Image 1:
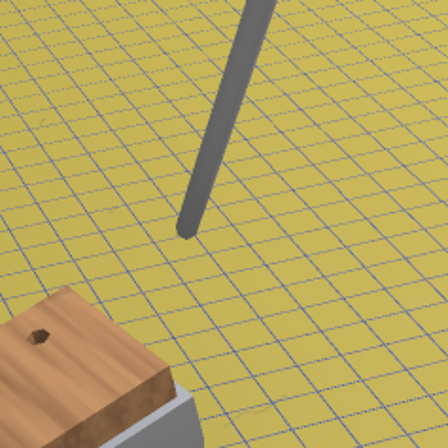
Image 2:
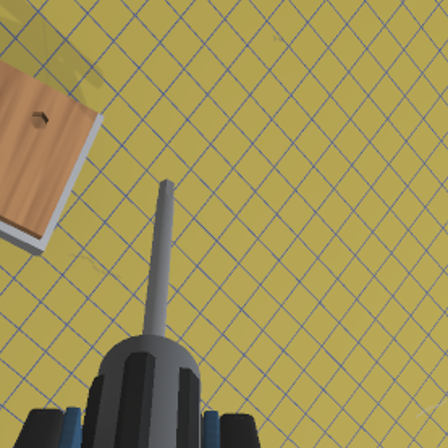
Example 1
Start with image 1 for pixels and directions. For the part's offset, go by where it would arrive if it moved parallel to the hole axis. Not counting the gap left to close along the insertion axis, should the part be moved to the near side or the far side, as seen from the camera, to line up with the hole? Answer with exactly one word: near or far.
near

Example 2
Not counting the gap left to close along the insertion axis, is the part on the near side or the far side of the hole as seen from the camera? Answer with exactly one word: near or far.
far

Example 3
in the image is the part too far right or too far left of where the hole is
too far right

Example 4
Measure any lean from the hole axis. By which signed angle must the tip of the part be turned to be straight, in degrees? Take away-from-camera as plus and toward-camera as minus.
-29°

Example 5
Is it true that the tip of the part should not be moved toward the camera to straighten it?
No

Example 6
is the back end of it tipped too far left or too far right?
right
